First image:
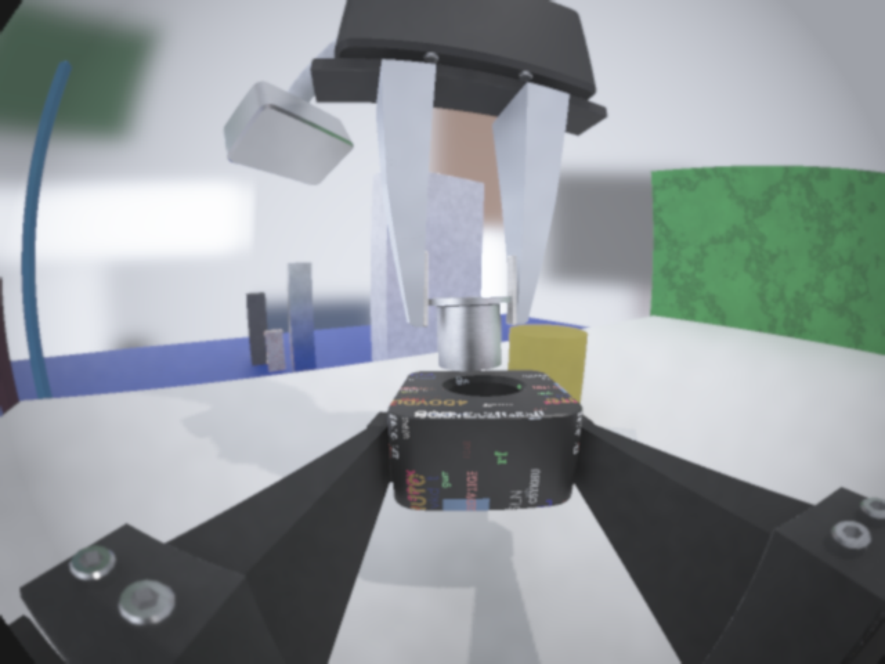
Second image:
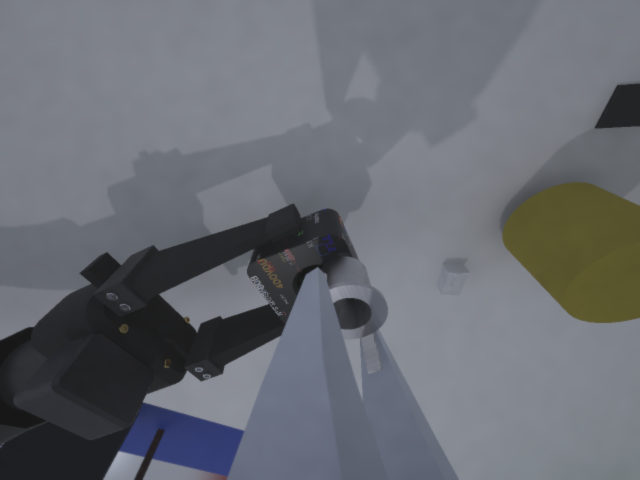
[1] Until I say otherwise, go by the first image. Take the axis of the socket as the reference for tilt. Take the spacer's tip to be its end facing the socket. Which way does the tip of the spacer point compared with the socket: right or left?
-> Right
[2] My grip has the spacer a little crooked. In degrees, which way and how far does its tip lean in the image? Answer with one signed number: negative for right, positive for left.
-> -2.0°
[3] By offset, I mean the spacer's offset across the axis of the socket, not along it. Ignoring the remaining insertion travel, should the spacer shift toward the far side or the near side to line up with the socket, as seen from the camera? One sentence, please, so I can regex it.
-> It should shift toward the near side.
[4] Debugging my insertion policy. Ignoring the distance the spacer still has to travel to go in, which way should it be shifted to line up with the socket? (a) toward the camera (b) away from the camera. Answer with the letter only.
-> a
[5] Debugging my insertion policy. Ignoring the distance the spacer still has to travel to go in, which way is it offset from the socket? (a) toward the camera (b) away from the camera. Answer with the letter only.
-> b
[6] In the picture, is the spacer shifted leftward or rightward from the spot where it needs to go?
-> It's shifted leftward.
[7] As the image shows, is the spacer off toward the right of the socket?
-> No
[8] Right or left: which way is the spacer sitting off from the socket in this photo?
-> left
